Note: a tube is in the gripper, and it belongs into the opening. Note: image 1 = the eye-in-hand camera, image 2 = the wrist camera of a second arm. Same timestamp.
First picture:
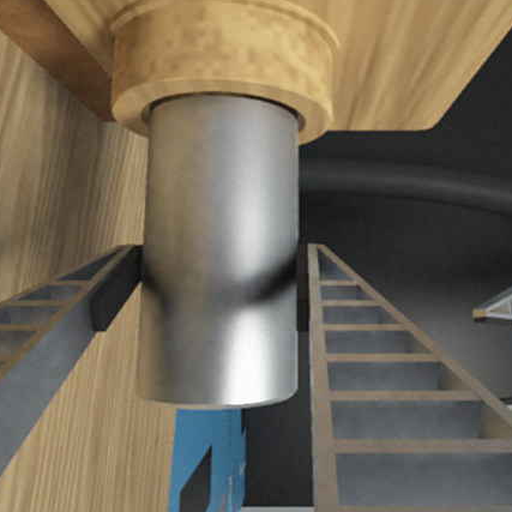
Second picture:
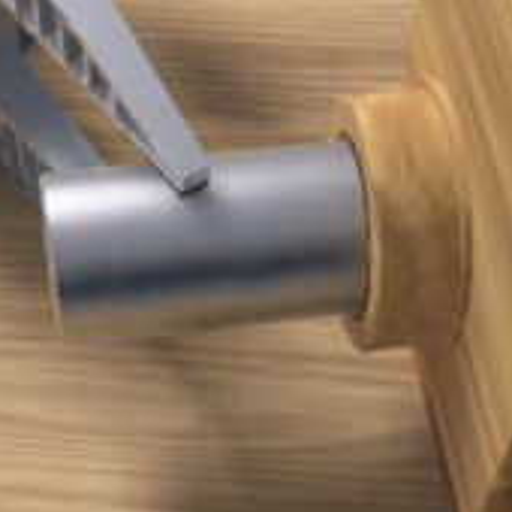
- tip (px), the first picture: (225, 123)
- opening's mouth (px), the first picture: (225, 122)
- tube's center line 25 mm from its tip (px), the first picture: (222, 227)
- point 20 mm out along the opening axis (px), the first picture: (223, 205)
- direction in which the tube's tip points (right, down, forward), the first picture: [0.00, -0.99, 0.16]
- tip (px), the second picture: (348, 227)
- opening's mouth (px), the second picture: (349, 227)
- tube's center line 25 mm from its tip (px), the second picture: (228, 241)
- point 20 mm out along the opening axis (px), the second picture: (253, 238)
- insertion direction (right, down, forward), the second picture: [0.99, -0.12, 0.05]
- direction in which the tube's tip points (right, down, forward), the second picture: [0.99, -0.12, 0.04]
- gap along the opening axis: 0.2 mm
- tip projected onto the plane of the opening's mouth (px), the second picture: (349, 227)
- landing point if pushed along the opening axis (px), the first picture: (225, 123)
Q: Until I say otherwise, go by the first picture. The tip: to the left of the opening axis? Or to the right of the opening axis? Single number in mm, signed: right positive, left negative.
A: 0.0
